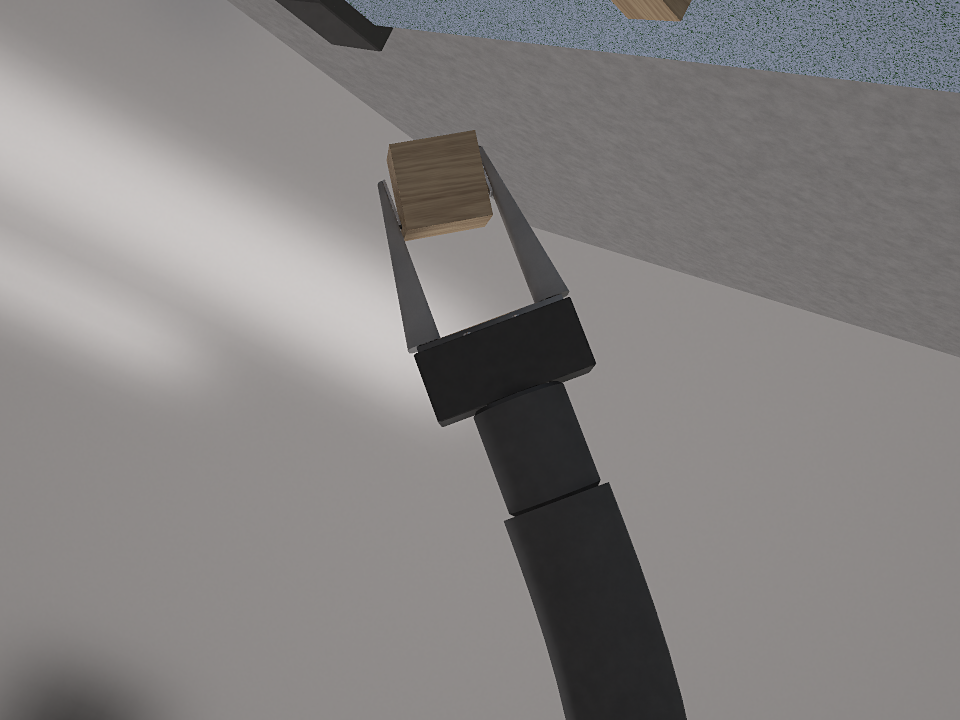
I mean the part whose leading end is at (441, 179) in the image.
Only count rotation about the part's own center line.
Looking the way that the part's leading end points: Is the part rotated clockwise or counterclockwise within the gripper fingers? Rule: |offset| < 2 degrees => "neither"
Counterclockwise
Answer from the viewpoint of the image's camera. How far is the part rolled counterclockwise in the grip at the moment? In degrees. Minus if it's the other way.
-9
